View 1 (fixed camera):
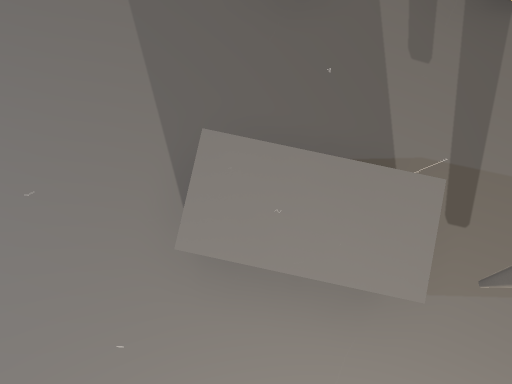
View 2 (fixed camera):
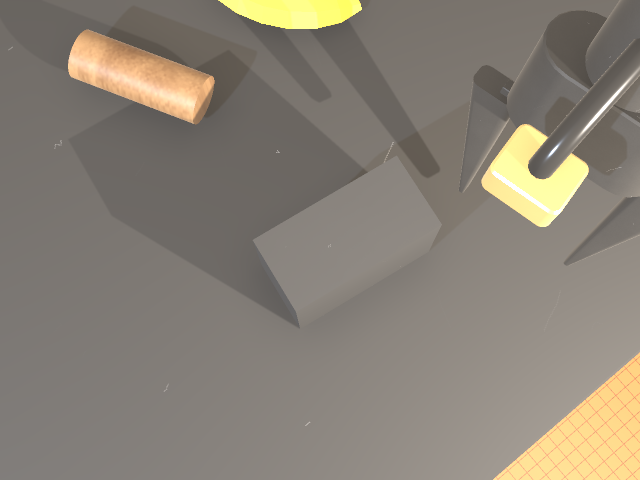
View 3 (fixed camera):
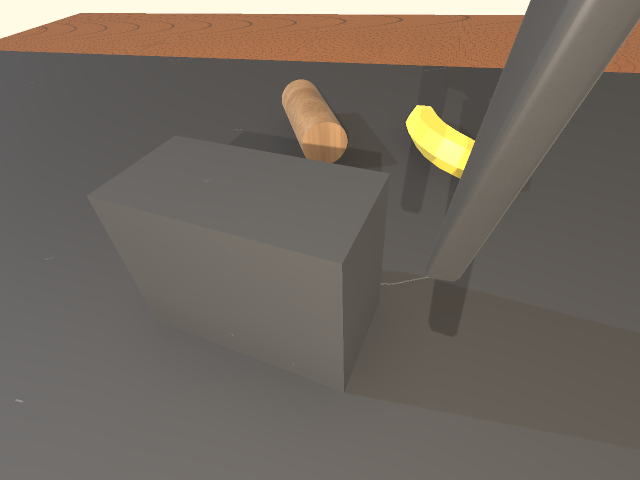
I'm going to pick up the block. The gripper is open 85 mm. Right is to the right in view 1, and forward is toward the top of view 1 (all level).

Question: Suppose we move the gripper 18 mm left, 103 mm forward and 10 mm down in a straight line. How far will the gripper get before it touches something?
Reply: All the way
